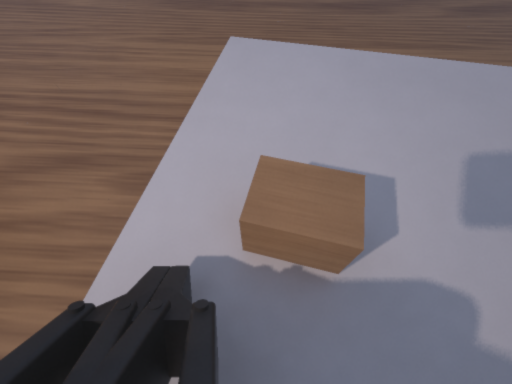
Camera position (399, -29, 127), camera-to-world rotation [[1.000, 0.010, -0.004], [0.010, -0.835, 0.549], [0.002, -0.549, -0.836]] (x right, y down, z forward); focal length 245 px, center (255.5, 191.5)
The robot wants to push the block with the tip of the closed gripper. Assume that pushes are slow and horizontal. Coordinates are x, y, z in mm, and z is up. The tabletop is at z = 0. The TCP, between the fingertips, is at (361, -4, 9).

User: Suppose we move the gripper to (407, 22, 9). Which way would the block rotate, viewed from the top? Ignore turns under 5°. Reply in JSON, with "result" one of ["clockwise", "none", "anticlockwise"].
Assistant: {"result": "clockwise"}
